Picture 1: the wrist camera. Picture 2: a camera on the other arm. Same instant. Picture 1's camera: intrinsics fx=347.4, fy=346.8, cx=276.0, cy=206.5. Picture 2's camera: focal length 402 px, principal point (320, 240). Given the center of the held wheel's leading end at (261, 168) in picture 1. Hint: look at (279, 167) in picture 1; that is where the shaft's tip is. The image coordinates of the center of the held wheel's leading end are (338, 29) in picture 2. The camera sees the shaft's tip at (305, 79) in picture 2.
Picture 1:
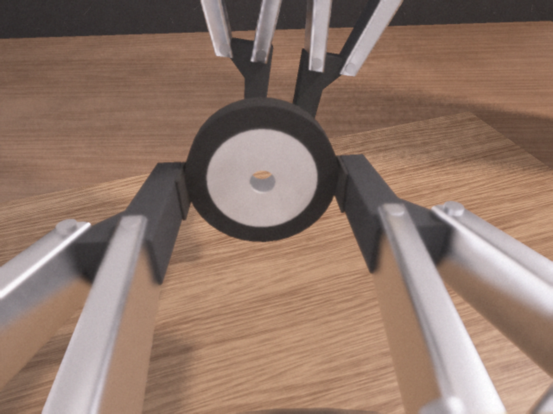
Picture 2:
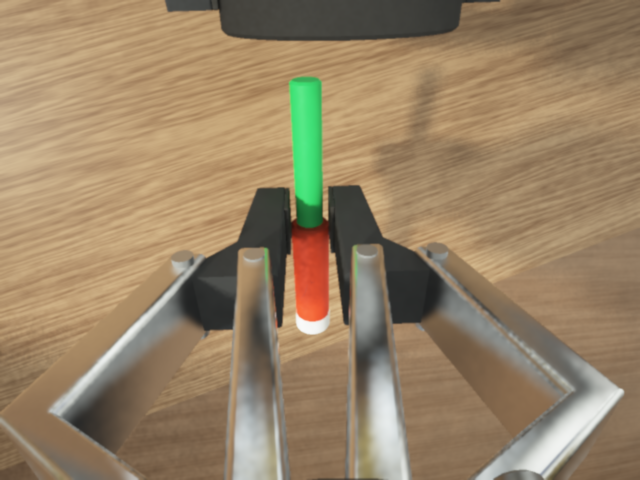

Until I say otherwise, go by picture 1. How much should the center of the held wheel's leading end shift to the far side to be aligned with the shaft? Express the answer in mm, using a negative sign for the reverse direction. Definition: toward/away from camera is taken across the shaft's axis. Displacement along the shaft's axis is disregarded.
5.7
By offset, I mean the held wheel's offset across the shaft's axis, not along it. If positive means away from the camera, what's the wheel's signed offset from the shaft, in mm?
-5.7 mm
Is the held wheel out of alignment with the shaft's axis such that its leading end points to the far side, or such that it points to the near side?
Near side
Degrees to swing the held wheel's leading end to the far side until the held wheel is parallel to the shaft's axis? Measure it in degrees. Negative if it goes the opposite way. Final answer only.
2
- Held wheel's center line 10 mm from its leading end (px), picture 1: (262, 181)
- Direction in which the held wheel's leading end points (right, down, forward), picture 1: [-0.06, -0.54, 0.84]
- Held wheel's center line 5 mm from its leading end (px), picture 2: (338, 4)
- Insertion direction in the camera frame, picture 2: [0.01, 0.83, 0.56]
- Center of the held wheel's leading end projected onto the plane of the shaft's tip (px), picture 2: (338, 82)
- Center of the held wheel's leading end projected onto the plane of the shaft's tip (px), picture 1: (261, 156)
